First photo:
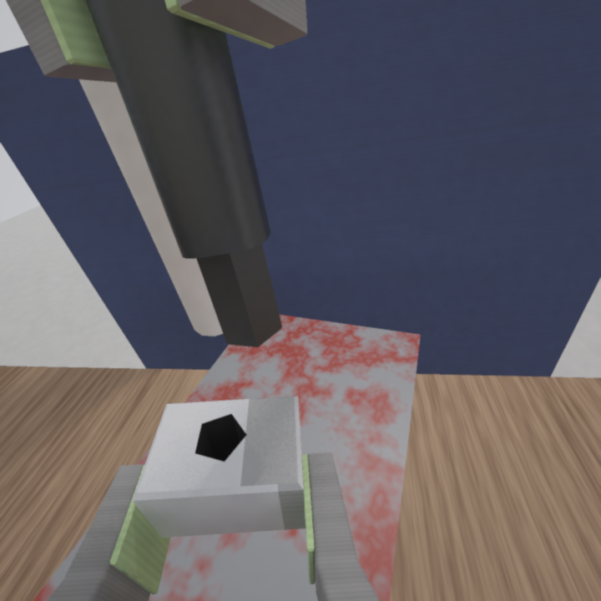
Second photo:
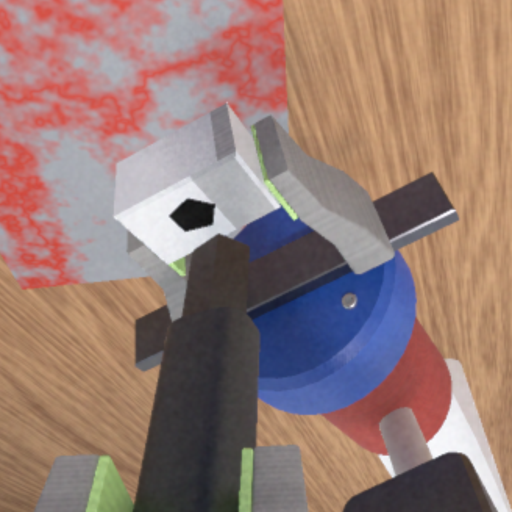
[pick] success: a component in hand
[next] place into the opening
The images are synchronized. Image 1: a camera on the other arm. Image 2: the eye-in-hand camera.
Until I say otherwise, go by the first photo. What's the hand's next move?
Tilt the component's tail end 5 deg to the right and 10 deg toward the viewer, pivoting on its tip. Twist it 5 deg anticlockwise, as seen from its tail end. Shift the component 12.3 mm to the left and 4.6 mm toward the viewer. Then push it straight in.
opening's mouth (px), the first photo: (220, 436)
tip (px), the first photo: (254, 332)
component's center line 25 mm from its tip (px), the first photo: (218, 211)
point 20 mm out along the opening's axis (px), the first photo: (200, 378)
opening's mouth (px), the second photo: (193, 215)
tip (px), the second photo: (222, 253)
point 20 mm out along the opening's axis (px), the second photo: (199, 279)
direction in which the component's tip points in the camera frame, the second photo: [-0.02, -0.59, 0.81]
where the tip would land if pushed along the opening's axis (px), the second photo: (212, 176)
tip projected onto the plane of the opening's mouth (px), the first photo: (266, 403)
